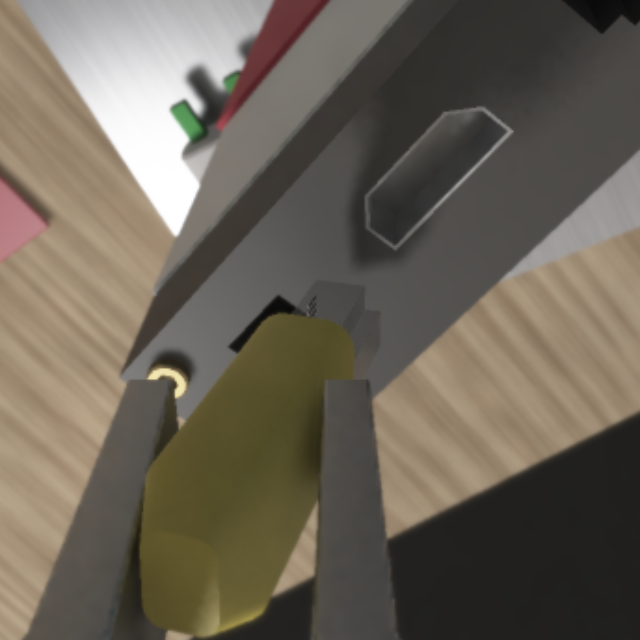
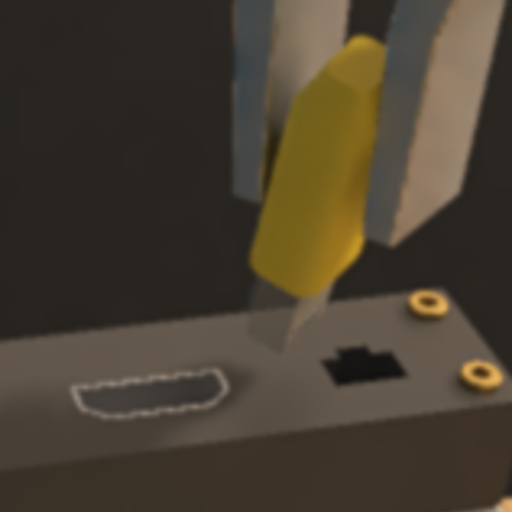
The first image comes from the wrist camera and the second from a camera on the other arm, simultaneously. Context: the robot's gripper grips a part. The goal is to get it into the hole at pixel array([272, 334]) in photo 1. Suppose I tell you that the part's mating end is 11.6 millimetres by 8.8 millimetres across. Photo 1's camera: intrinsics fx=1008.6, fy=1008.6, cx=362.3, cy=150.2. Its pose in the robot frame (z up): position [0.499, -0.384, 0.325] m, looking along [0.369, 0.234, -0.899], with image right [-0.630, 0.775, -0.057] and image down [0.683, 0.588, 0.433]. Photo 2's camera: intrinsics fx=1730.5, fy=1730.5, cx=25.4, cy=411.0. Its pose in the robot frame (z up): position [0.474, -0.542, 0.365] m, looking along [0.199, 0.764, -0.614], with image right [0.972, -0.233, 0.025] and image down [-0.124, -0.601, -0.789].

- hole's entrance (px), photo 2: (364,368)
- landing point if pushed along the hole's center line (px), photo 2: (277,368)
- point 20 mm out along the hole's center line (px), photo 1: (250,429)
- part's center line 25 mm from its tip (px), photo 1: (279,422)

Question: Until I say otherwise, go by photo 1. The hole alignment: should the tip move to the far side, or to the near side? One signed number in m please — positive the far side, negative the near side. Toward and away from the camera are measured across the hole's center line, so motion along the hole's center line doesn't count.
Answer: 0.010

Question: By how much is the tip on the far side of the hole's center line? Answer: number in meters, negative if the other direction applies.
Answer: -0.010
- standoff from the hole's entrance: 0.008 m

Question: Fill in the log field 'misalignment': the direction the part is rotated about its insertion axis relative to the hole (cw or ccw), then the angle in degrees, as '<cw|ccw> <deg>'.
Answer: ccw 39.0

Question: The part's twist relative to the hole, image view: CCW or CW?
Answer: CCW

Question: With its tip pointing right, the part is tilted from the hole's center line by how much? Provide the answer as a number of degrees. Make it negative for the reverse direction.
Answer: 12.4

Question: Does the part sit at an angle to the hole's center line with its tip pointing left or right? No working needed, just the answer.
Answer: right
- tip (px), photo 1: (340,322)
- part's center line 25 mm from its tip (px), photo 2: (319,207)

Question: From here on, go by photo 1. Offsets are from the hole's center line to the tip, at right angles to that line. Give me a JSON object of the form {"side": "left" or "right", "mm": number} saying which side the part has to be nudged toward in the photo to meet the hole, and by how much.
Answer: {"side": "left", "mm": 9}

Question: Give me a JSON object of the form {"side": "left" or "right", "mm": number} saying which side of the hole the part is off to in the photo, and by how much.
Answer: {"side": "right", "mm": 9}
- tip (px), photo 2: (284,324)
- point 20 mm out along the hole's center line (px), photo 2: (383,259)

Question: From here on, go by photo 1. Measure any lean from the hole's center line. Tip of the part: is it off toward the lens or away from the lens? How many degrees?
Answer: Away from the lens, 6.9°
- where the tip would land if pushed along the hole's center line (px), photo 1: (345,287)
